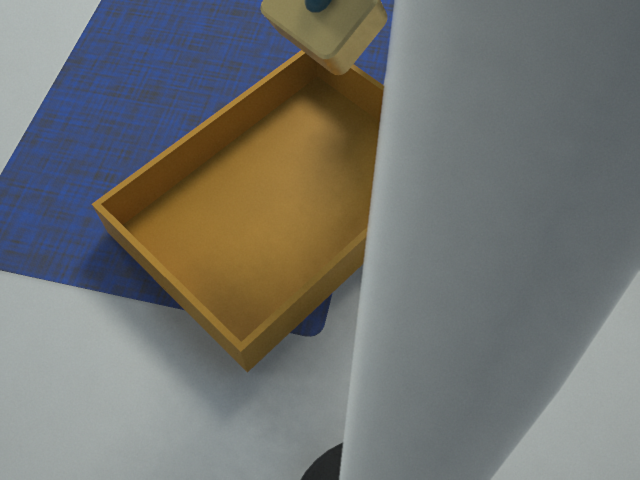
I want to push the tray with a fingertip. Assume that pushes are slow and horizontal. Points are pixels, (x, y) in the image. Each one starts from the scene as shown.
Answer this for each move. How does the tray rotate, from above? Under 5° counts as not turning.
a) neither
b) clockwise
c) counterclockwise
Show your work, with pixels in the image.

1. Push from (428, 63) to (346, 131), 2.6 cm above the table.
Center of mass: (286, 194)
The line of the push goes through the center of mass.
That leaves almost no lever to turn it.
Answer: a

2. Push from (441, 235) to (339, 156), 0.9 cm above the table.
Center of mass: (286, 194)
Looking along the push, its line passes 4.8 cm right of the center of mass.
Pushing on the right turns it counterclockwise.
Answer: c
